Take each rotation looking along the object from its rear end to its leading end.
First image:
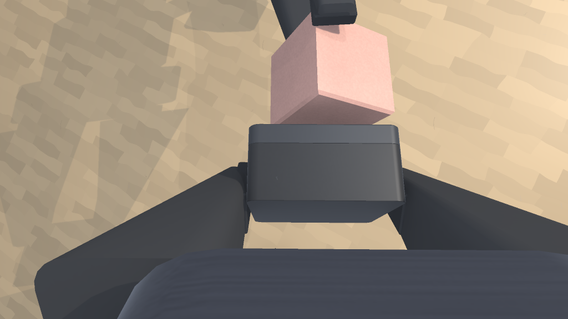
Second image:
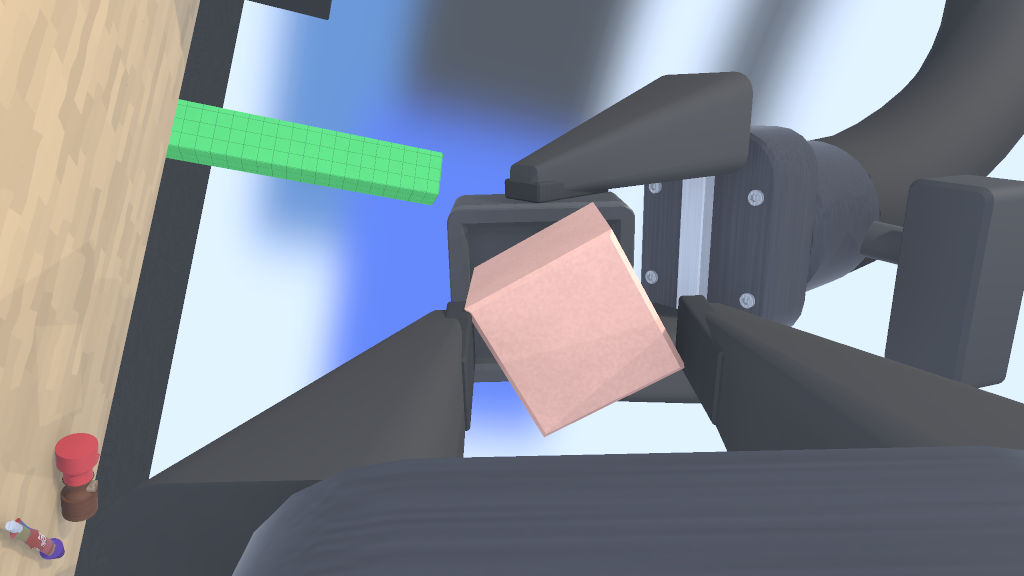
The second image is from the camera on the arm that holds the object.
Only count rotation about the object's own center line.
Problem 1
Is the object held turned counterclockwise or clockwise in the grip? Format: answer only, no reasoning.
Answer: Counterclockwise
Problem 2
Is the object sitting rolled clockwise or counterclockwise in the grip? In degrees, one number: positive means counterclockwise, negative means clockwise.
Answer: +28
